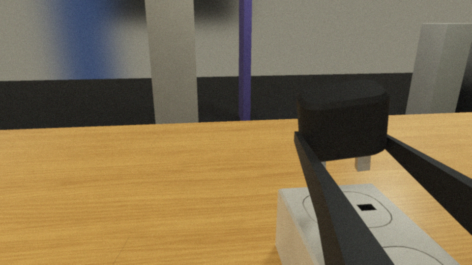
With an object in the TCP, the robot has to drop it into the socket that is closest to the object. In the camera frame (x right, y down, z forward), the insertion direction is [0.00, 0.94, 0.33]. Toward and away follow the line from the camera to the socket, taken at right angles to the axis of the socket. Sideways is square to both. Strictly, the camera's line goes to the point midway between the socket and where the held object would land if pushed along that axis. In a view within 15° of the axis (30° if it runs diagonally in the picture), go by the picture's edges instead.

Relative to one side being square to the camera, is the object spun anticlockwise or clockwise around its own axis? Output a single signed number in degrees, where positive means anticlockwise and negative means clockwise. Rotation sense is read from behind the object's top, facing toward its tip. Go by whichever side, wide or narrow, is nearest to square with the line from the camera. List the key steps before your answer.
Across its tip, its midline runs from (312, 175) to (368, 168)
Square to the camera, that would run from (312, 170) to (370, 173)
So it's rolled about 17° anticlockwise
Final answer: 17
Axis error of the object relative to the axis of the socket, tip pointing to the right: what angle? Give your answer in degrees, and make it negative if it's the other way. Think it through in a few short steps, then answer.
Tip at (340, 172)
30 mm back along its center line: (340, 119)
If it were straight, that would be at (347, 115)
The difference has a component of 5.7 px to the left
At about 2.22 px/mm, that's 5.7 / 2.22 = 2.6 mm
Its top leans asin(2.6 / 30) = 5° that way, so its tip points to the right
Final answer: 5
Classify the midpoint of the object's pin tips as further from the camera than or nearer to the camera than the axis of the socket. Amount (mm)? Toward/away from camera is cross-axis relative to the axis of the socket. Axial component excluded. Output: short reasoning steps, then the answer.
Tip at (340, 172), socket at (345, 208)
Gap along the axis ≈ 15.5 mm
Pushed straight in, it lands at (337, 198)
Its miss has a component of 8.4 px further from the camera
Scale that way ≈ 0.99 px/mm
Offset = 8.4 / 0.99 = 8.5 mm
Final answer: 8.5 mm further
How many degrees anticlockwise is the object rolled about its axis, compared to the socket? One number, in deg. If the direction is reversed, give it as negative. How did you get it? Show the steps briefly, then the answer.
Across its tip, its midline runs from (312, 175) to (368, 168)
Matched to the socket, that would run from (313, 177) to (367, 166)
So it's rolled about 7° clockwise
Final answer: -7
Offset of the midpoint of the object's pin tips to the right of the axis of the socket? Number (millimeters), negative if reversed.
-4.6
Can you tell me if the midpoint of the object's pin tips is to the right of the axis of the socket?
No
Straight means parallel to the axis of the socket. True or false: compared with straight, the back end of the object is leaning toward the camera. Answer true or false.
true
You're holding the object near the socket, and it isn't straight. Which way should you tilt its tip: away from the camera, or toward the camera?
toward
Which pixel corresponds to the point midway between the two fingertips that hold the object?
(336, 134)
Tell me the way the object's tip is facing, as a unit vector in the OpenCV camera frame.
[0.15, 0.87, 0.46]
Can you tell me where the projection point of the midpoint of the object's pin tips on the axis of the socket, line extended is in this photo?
(349, 180)
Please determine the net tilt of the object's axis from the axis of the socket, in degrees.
12
